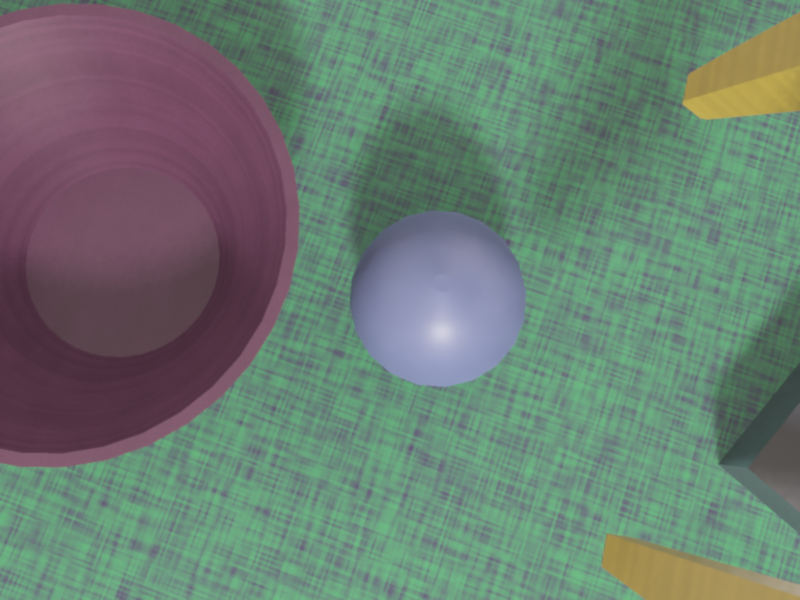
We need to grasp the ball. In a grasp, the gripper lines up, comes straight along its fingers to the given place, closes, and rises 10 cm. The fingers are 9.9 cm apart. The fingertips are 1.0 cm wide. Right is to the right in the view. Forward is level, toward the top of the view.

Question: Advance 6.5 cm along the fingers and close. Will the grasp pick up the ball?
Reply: Yes.
